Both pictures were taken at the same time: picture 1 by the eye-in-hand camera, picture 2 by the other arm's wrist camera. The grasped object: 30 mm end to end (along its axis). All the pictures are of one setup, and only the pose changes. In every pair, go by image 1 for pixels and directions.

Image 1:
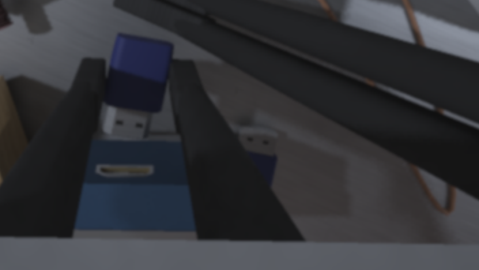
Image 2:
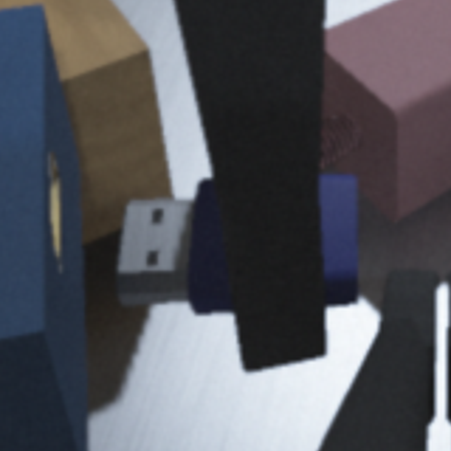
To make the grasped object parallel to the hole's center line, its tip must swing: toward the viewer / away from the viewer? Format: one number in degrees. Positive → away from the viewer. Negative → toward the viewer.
0
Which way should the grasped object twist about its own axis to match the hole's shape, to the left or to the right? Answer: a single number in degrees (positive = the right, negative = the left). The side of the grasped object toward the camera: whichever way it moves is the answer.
-9
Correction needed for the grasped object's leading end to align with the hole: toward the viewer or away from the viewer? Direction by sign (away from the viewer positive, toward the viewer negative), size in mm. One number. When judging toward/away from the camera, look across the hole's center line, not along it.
-9.9
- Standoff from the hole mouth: 6.8 mm

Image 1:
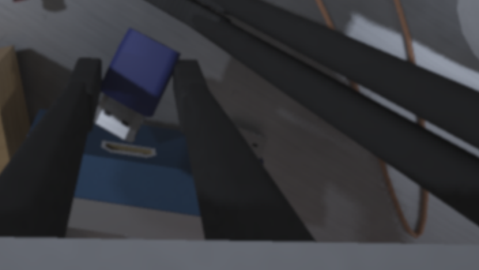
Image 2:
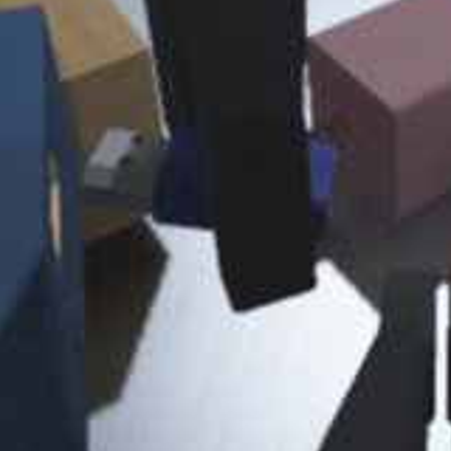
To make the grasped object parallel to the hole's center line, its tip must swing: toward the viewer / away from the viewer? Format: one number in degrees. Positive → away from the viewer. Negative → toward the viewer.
8
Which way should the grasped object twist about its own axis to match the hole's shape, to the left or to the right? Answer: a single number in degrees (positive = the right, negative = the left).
17
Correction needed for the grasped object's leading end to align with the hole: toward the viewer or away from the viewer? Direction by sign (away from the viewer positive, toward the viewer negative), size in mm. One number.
0.6
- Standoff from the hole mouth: 5.0 mm

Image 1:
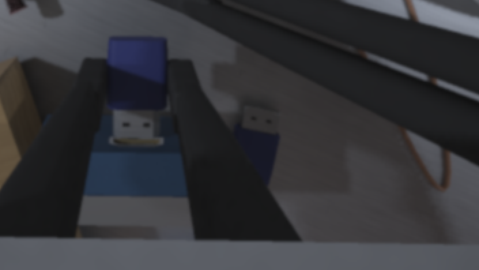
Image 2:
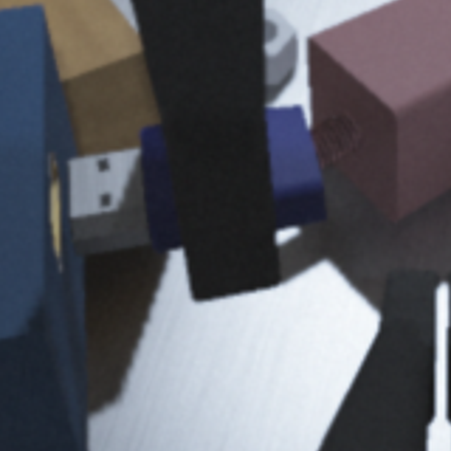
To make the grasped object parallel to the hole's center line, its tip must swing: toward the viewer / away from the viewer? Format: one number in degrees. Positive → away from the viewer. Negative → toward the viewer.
0
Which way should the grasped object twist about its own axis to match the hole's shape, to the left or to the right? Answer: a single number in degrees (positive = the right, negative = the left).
0
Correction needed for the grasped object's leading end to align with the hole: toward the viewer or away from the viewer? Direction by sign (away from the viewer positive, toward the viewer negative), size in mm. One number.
0.0
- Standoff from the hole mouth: 1.9 mm

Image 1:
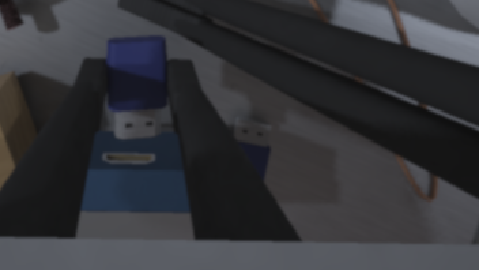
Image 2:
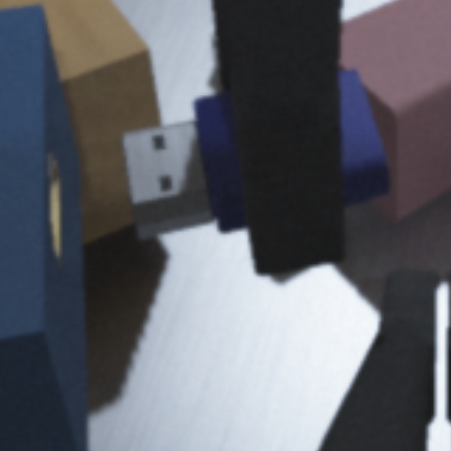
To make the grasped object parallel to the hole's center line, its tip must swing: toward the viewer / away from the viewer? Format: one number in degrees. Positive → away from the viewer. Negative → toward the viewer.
-2
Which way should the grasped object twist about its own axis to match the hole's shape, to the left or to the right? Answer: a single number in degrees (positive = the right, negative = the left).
-9
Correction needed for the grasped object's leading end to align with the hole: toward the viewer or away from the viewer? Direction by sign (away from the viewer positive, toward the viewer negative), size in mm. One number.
4.5
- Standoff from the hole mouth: 9.2 mm

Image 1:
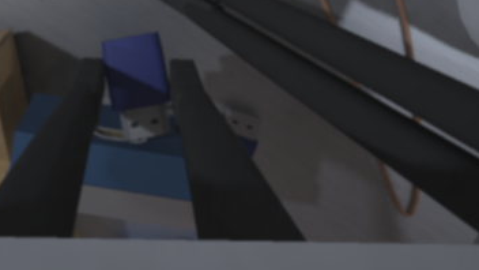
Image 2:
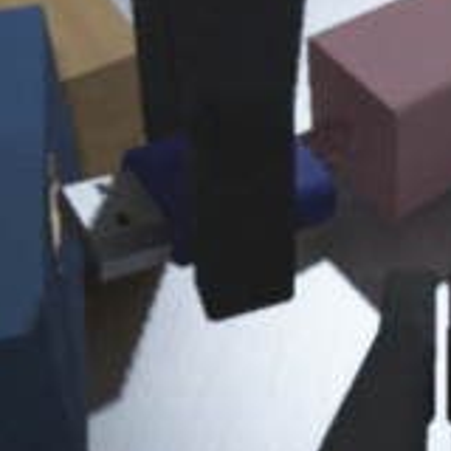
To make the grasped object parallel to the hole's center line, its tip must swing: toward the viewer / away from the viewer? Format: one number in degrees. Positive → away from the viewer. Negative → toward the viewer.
11
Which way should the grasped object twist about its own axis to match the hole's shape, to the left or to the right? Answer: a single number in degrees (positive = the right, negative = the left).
3
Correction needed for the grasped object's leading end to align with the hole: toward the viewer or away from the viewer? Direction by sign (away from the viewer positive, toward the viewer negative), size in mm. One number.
3.1
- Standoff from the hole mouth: 2.8 mm

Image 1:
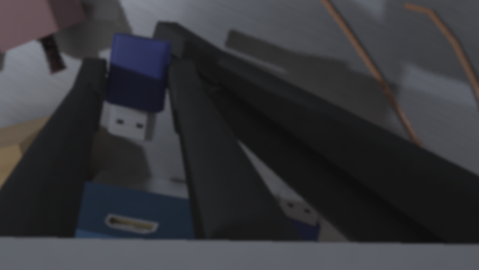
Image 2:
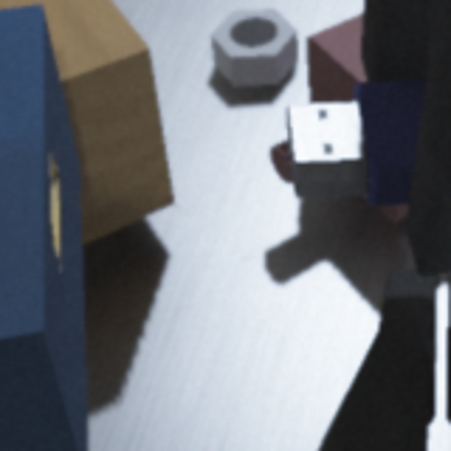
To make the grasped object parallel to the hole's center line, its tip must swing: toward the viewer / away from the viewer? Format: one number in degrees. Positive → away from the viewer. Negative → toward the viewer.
4
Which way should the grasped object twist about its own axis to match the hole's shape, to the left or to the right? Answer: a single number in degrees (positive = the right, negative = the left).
-1
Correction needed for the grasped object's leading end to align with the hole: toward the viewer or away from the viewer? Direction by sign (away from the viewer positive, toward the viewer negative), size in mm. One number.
3.4
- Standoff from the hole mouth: 29.0 mm
